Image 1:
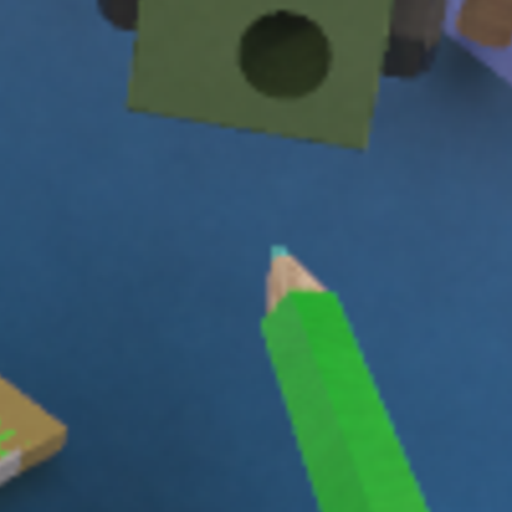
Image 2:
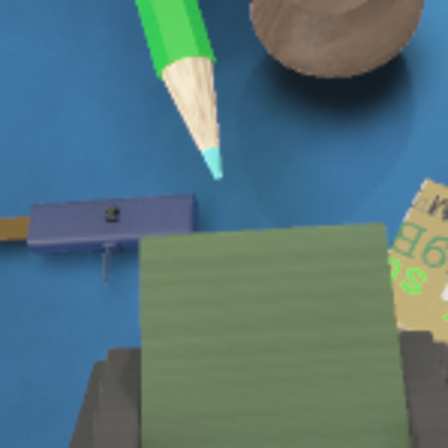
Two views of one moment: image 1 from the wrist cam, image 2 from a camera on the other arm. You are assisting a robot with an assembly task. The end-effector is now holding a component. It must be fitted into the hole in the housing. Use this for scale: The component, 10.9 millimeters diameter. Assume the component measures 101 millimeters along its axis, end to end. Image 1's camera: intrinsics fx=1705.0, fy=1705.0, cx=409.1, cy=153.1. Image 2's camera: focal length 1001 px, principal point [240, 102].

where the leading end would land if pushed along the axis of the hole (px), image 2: [223, 287]
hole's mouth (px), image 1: [284, 56]
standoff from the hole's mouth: 19 mm
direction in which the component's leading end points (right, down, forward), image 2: [0.28, 0.88, -0.37]
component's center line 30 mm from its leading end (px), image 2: [175, 30]
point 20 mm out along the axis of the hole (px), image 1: [272, 106]
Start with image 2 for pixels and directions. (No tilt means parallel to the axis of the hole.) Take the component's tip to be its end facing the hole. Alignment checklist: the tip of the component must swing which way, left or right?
left
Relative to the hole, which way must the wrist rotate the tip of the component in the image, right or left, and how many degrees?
Left, 13 degrees
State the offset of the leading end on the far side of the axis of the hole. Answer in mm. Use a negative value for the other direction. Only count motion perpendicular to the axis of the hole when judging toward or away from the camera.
+20
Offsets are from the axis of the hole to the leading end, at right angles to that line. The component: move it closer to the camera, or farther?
Closer
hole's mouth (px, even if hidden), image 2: [239, 255]
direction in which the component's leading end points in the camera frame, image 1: [-0.23, -0.36, 0.90]
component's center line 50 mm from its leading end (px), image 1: [353, 452]
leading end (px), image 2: [219, 178]
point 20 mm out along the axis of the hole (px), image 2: [233, 130]
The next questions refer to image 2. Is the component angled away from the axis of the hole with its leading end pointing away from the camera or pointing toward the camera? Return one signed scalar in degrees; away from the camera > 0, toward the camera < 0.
+1
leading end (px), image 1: [276, 249]
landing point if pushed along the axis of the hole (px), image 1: [287, 191]
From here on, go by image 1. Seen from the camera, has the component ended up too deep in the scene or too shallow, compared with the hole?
Too deep
